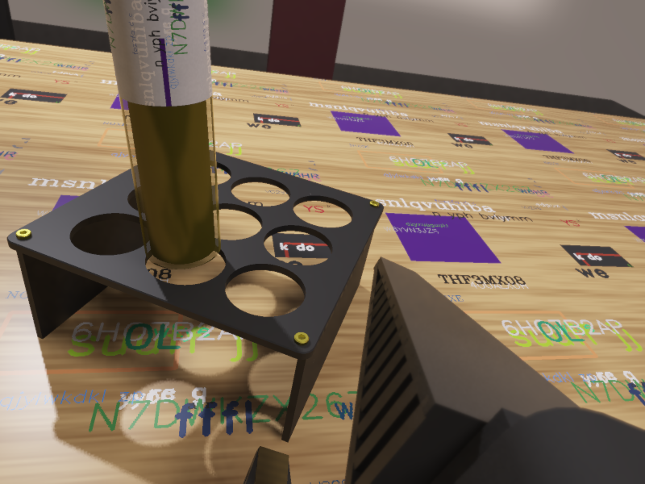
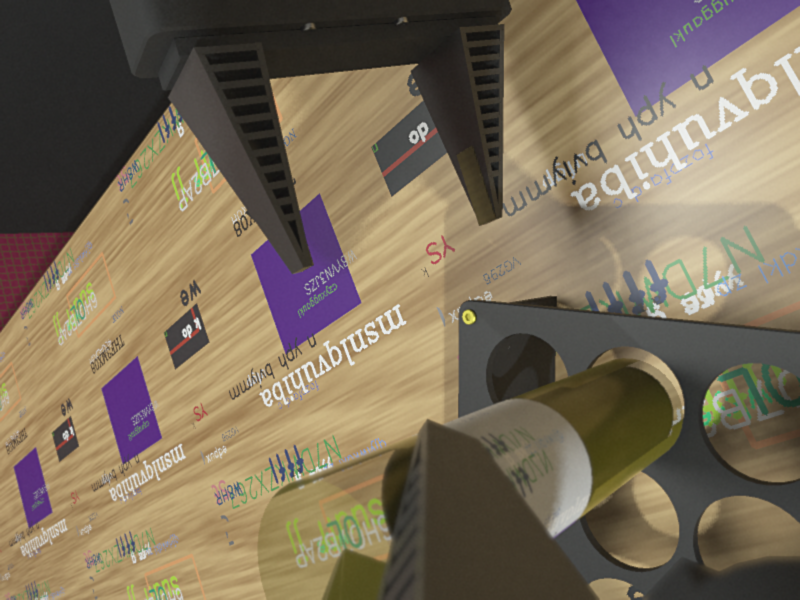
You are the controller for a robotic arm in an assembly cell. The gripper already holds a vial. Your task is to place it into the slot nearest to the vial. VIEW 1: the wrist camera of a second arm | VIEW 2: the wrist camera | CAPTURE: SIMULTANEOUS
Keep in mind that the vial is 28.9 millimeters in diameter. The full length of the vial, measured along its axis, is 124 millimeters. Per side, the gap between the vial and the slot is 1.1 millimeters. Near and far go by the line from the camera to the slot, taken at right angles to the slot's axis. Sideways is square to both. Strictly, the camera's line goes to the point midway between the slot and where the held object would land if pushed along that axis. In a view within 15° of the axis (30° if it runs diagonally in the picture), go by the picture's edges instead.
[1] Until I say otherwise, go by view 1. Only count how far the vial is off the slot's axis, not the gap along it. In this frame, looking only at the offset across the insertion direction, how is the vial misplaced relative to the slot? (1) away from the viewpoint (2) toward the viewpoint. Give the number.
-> 1
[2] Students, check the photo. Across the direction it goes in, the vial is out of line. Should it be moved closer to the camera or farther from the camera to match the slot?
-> Closer
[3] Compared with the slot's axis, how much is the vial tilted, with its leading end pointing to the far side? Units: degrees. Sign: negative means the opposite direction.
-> -2
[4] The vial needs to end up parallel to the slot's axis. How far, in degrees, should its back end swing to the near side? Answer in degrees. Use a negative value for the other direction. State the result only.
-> 2
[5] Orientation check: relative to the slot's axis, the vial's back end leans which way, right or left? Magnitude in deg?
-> 5° left
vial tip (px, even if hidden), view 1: [184, 249]
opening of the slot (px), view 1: [186, 259]
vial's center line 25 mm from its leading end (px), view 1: [177, 193]
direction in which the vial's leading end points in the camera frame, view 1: [-0.07, 0.84, 0.54]
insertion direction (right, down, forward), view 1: [-0.17, 0.82, 0.55]
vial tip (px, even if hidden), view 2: [630, 409]
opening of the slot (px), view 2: [629, 400]
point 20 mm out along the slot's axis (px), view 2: [595, 415]
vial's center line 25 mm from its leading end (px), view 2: [595, 428]
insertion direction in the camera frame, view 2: [0.68, -0.08, 0.73]
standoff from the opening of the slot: 3.4 mm
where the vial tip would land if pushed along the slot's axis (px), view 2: [636, 406]
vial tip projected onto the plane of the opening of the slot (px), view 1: [184, 256]
